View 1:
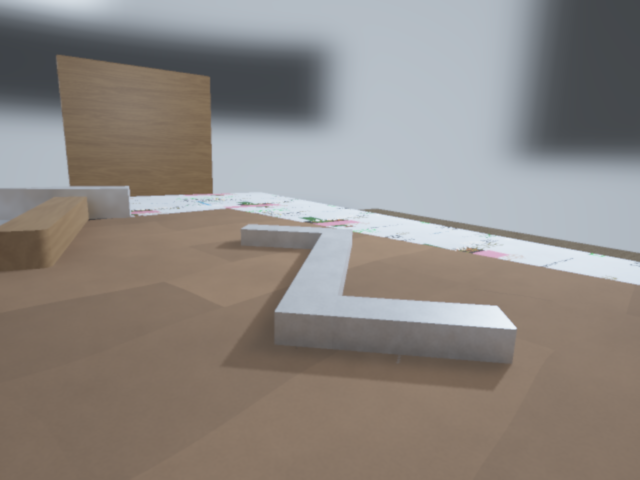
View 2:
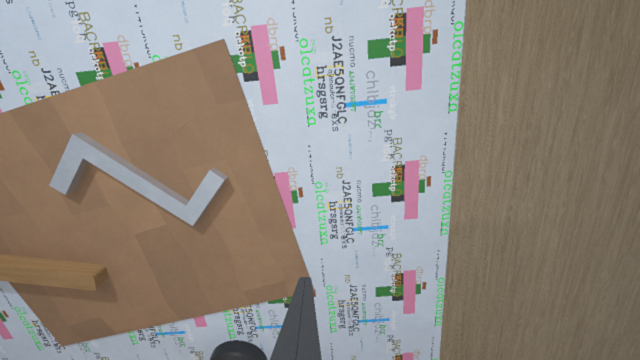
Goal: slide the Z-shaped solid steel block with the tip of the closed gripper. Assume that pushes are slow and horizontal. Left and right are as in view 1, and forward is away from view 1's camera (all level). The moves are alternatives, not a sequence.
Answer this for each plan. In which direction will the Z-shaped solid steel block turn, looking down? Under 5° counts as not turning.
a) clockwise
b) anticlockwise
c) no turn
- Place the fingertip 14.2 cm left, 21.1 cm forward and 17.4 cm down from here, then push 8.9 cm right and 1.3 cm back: a
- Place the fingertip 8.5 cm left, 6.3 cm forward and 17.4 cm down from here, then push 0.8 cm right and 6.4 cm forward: b
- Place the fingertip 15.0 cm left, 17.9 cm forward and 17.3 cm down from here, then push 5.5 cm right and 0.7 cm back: c
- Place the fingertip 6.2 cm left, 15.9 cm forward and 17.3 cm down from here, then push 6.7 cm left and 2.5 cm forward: c
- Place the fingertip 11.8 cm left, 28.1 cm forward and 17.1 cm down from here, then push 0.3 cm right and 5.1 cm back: c
